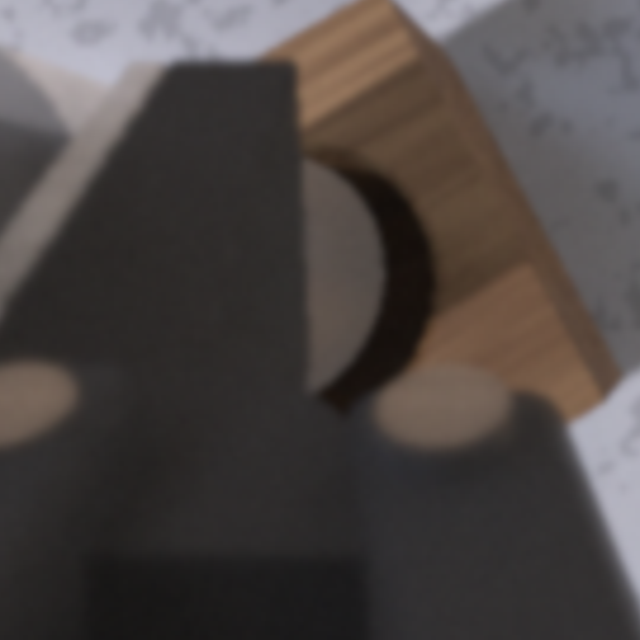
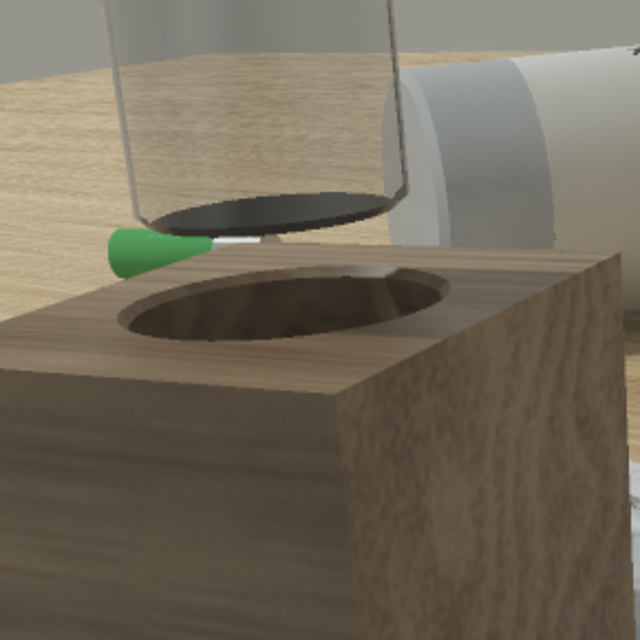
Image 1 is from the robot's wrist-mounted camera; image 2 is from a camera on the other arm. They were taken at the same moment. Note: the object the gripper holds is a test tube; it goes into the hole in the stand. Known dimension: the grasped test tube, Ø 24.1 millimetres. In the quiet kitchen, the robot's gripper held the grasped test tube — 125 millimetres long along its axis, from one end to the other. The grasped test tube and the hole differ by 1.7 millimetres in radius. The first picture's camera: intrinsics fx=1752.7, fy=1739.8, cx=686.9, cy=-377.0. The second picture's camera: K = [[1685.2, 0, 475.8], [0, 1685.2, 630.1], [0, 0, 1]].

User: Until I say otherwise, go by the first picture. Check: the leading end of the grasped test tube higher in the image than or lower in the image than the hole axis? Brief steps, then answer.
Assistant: Leading end at [264, 279], hole at [301, 289]
Gap along the axis ≈ 7.1 mm
Pushed straight in, it lands at [280, 280]
Its miss has a component of 9.0 px up in the image
Scale that way ≈ 10.22 px/mm
Offset = 9.0 / 10.22 = 0.9 mm
Final answer: Higher
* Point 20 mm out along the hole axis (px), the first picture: [258, 287]
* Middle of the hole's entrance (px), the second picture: [285, 300]
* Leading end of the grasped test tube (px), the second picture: [273, 213]
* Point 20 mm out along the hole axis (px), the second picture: [257, 61]
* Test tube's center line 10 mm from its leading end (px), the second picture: [259, 94]
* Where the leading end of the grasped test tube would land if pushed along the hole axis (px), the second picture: [283, 294]
